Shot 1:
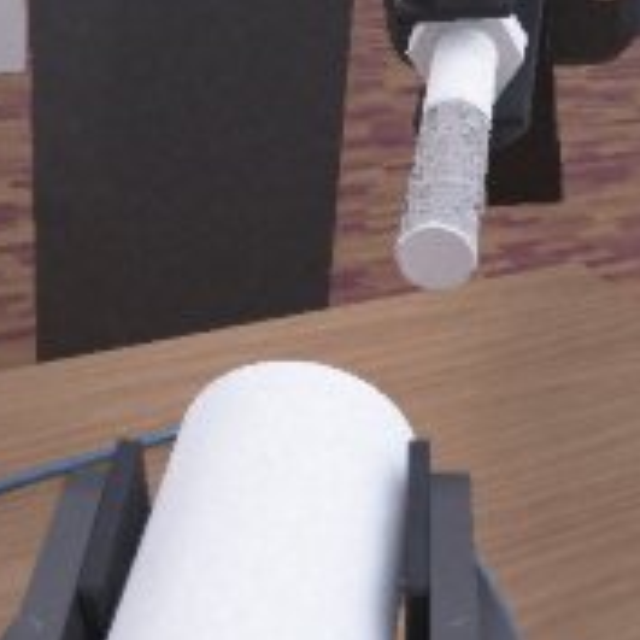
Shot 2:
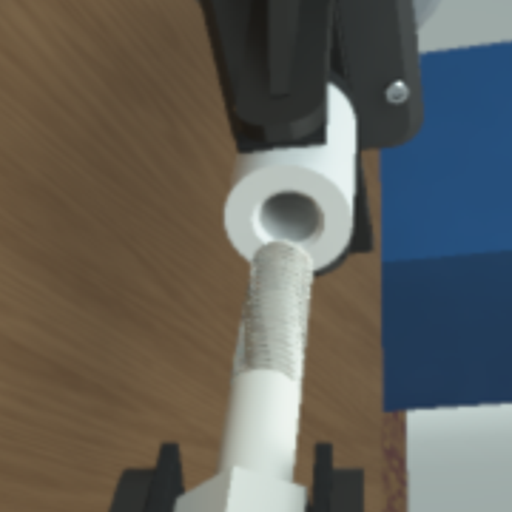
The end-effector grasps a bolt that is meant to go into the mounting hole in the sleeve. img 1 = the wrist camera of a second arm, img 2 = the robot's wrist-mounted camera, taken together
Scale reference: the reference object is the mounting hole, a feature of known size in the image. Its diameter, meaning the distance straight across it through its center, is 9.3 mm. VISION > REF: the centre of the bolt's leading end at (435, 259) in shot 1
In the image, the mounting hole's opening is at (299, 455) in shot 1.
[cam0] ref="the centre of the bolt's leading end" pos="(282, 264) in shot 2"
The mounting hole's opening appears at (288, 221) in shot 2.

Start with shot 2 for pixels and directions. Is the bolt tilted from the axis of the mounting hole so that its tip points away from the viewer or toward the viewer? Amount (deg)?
0°

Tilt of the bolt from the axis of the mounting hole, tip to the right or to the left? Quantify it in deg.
0°

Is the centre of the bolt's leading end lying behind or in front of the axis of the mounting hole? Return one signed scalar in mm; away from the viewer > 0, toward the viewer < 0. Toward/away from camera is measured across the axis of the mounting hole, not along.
-9.5

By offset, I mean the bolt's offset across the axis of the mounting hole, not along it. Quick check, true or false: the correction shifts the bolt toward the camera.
False
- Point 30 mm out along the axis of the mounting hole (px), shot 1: (346, 254)
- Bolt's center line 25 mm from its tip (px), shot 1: (454, 135)
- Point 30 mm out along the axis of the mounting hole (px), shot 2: (273, 338)
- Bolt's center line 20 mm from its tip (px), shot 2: (269, 359)
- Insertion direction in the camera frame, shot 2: [-0.03, -0.58, 0.81]
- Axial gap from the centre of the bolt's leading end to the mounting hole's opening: 26.4 mm
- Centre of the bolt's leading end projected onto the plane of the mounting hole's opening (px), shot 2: (294, 166)
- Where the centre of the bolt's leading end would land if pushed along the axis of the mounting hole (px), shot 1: (410, 439)

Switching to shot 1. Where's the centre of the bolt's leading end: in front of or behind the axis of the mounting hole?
In front
